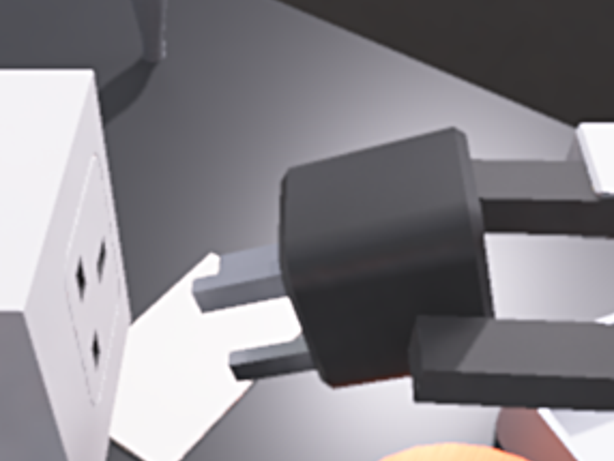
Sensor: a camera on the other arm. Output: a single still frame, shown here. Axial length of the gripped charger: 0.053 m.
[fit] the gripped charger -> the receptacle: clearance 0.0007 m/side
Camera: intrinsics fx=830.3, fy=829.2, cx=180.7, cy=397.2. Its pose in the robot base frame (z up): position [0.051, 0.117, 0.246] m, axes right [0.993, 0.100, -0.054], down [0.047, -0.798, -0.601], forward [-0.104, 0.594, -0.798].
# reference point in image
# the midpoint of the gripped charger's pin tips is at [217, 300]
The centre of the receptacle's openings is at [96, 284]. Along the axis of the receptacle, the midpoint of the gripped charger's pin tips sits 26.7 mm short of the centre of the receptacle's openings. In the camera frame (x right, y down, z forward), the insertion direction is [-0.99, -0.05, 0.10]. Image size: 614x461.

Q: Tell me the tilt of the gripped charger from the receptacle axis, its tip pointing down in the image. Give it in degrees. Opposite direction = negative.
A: 13
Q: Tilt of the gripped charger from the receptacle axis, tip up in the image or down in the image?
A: down
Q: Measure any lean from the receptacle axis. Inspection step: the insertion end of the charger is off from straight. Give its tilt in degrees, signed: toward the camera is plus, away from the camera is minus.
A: -13°
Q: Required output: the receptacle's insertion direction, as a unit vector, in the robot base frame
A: [-1.00, 0.00, 0.00]
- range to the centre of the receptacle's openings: 18.3 cm
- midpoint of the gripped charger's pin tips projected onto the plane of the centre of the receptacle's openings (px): [92, 296]
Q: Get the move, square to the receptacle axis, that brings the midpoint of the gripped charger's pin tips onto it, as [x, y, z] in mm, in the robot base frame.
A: [0.0, 4.2, -0.8]
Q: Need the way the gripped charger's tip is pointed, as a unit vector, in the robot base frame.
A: [-0.95, -0.01, -0.31]
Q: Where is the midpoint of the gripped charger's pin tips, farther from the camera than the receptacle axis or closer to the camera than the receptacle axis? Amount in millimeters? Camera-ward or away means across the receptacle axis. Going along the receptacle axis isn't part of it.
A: Unclear from this view: somewhere between 10.0 mm closer and 0.0 mm. A closer look or another angle would help.
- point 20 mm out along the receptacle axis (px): [187, 287]
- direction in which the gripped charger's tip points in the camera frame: [-0.93, 0.15, 0.34]
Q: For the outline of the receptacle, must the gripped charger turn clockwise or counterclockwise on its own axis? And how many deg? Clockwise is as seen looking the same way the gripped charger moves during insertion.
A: counterclockwise, 1°
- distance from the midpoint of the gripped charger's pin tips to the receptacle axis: 4.3 mm
